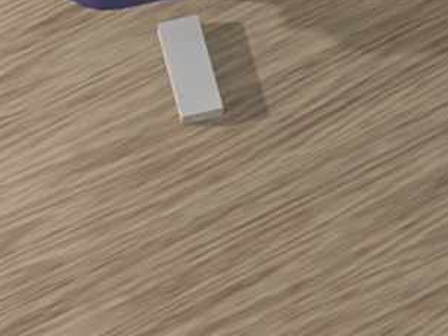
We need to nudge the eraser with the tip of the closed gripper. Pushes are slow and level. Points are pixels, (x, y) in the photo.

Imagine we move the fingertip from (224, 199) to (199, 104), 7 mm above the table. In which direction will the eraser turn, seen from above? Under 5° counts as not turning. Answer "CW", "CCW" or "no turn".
no turn

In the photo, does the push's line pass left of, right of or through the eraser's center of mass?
Through it

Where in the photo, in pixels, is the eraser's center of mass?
(189, 69)
